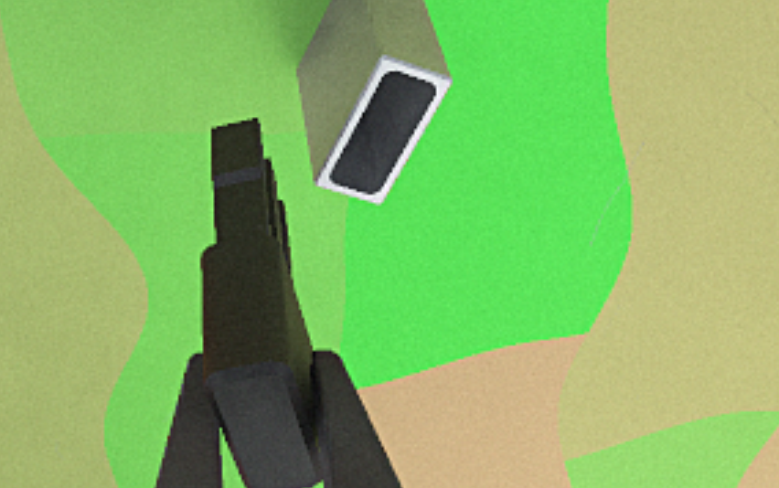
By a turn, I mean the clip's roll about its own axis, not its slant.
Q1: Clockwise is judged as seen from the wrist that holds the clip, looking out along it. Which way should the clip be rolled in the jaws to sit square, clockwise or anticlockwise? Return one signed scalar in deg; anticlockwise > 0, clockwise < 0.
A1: -16
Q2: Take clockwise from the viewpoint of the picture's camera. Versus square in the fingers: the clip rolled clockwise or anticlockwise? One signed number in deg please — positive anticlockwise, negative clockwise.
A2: 16
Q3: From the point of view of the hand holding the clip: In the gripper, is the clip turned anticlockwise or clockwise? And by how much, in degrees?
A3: 16° anticlockwise
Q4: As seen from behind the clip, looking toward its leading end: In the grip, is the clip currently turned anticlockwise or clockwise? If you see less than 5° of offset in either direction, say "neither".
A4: anticlockwise
